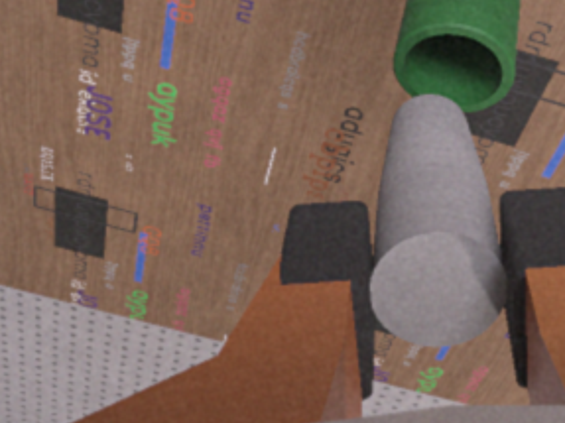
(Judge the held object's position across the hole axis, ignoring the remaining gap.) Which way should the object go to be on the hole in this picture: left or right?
right
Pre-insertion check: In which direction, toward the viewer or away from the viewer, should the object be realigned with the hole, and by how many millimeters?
Toward the viewer, 7.7 mm
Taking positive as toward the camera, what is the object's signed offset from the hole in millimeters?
-7.7 mm
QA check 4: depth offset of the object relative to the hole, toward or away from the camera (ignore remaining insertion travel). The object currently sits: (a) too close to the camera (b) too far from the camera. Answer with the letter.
b
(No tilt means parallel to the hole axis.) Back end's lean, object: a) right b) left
a
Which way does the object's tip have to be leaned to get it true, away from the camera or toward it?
Toward
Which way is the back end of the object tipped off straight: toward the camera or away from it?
The back end is tipped toward the camera.
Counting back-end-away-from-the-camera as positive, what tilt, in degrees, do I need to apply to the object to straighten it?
21 degrees
